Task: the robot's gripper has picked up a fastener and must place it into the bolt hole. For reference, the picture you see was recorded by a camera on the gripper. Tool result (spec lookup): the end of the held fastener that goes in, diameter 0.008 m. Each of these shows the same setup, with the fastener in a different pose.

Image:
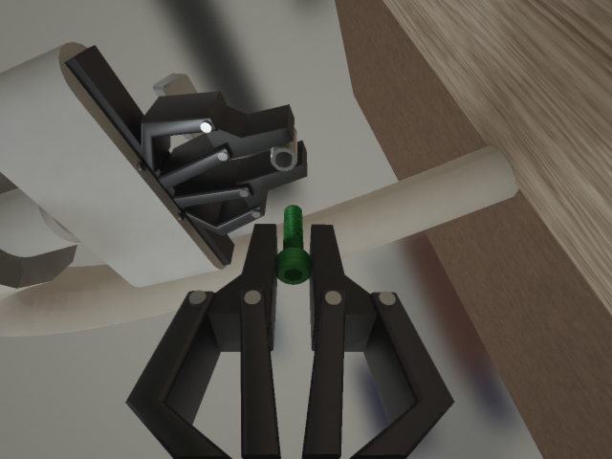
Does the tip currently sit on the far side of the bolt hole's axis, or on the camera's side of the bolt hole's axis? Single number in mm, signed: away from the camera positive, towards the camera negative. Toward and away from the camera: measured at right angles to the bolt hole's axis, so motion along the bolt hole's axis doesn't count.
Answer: 7.9
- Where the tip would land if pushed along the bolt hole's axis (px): [293, 174]
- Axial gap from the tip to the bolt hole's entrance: 27.7 mm

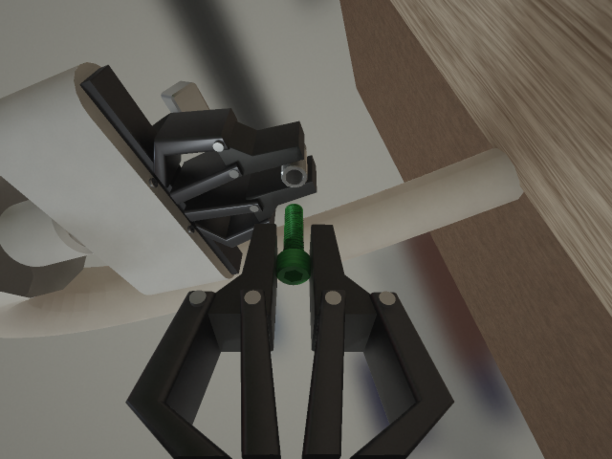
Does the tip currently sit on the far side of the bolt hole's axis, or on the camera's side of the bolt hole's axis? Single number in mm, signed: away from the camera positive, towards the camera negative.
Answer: 0.0
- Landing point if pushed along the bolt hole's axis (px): [294, 177]
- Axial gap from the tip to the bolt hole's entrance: 23.5 mm

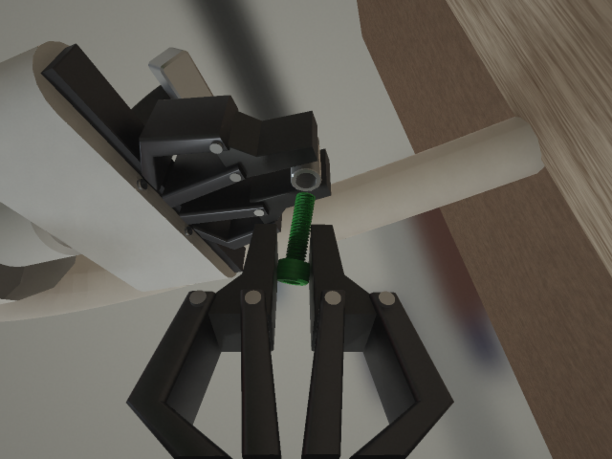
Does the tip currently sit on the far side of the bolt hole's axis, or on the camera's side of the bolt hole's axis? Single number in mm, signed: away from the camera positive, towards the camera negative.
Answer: 2.1
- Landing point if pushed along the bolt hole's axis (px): [305, 184]
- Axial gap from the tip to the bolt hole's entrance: 6.6 mm

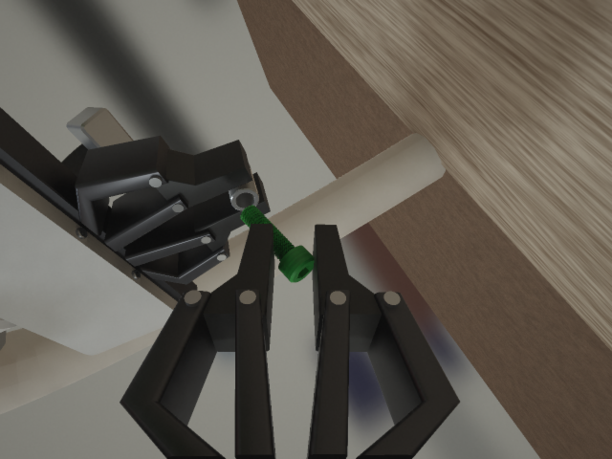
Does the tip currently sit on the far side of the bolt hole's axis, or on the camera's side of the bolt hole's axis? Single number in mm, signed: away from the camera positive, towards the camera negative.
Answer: -4.6
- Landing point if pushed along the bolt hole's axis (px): [243, 192]
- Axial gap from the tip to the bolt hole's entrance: 13.5 mm

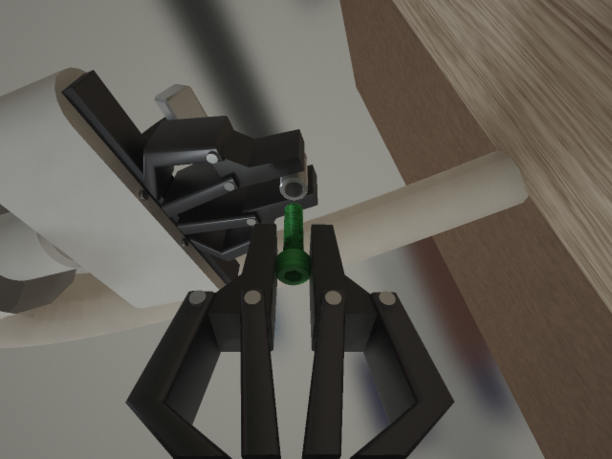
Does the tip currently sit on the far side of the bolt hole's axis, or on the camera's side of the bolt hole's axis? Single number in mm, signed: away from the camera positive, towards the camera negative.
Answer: 1.7
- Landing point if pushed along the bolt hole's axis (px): [293, 192]
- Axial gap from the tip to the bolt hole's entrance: 11.4 mm

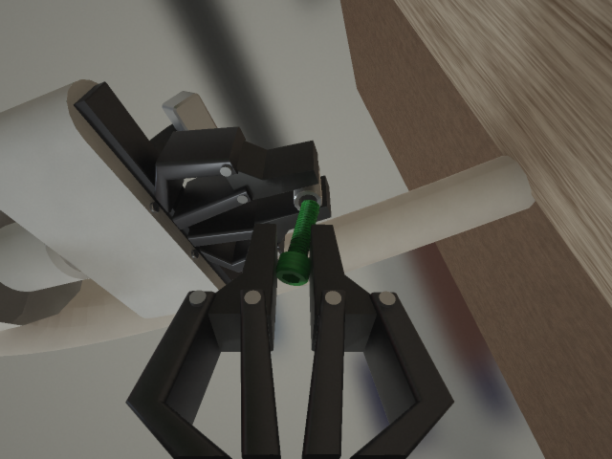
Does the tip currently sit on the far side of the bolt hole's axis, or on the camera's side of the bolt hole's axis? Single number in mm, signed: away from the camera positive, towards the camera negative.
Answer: -3.2
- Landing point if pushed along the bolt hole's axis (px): [310, 196]
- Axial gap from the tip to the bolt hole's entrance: 6.0 mm

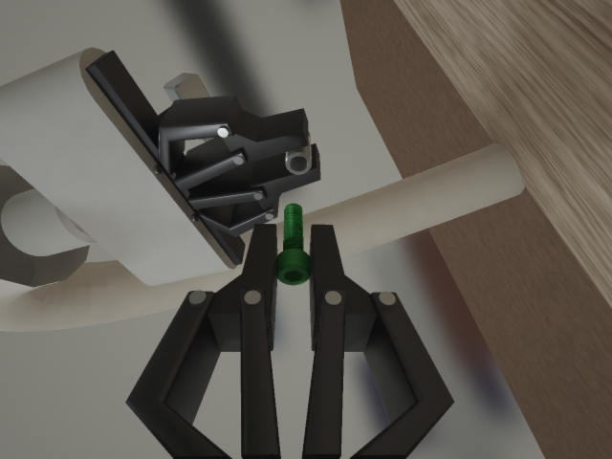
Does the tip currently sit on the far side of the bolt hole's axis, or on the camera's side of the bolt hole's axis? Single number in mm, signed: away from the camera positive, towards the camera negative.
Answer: 4.1
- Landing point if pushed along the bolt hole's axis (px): [293, 171]
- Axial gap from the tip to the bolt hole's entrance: 28.1 mm

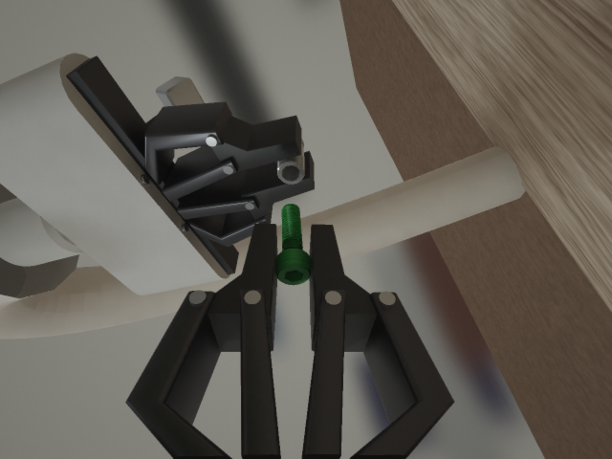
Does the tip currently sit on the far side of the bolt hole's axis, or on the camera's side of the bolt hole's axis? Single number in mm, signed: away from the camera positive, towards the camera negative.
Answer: 4.5
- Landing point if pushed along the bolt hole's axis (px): [291, 181]
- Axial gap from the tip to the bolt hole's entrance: 20.1 mm
